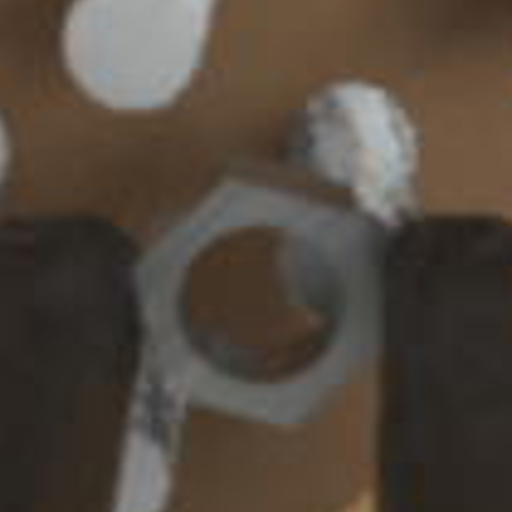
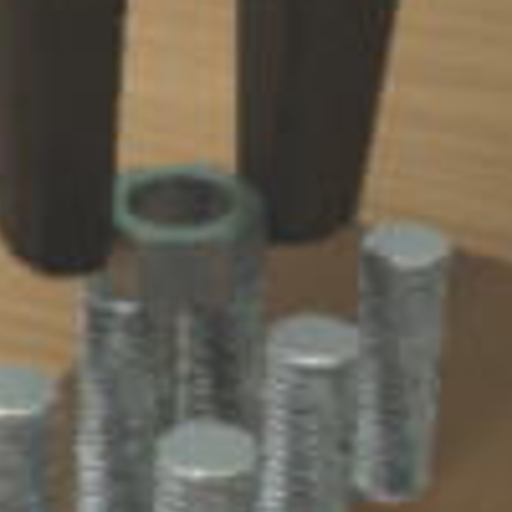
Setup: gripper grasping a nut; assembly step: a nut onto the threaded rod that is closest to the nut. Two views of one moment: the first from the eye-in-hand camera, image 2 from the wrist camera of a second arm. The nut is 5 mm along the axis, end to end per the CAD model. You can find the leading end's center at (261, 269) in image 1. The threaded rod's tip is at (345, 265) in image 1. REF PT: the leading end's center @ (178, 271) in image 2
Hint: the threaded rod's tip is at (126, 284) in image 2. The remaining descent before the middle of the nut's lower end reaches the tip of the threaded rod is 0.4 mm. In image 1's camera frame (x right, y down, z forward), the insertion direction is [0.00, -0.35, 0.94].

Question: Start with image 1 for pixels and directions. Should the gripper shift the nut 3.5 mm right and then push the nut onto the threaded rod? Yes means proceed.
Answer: Yes. It's already straight, so go ahead.
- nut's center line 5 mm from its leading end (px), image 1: (260, 304)
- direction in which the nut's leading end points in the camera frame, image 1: [-0.03, -0.32, 0.95]
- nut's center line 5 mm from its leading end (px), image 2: (179, 202)
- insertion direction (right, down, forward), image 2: [0.02, 0.85, 0.53]
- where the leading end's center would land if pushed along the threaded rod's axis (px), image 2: (178, 276)
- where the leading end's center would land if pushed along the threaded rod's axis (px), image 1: (262, 266)
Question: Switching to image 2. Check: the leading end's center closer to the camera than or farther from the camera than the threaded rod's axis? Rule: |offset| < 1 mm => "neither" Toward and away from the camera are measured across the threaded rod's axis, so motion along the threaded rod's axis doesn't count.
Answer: farther
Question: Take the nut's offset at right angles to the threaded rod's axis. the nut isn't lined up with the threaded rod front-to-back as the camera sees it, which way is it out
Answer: back, away from the camera
